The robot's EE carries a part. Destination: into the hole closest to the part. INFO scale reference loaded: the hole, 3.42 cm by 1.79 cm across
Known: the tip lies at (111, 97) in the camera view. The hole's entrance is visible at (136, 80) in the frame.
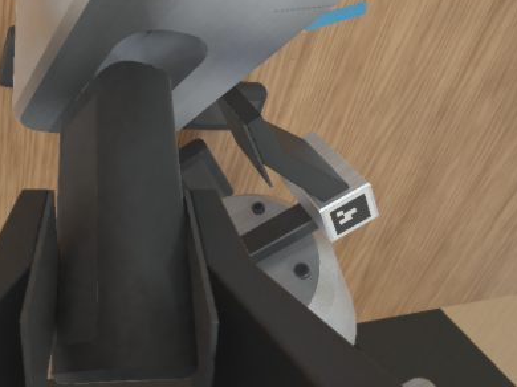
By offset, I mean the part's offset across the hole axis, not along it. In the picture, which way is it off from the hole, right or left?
left
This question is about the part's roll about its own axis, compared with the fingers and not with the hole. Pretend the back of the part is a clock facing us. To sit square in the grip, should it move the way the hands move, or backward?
It should move backward, 26°.
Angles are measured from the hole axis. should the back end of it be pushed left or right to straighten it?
right
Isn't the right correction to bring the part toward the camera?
Yes
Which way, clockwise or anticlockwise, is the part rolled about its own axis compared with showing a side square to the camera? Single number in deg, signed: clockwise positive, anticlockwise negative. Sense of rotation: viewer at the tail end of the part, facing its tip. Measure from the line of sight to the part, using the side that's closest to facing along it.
+26
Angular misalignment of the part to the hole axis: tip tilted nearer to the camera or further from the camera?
Further
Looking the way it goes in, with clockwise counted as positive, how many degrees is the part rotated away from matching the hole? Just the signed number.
+3
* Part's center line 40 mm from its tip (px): (117, 316)
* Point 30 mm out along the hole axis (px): (154, 239)
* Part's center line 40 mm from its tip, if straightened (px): (128, 316)
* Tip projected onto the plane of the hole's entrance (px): (111, 95)
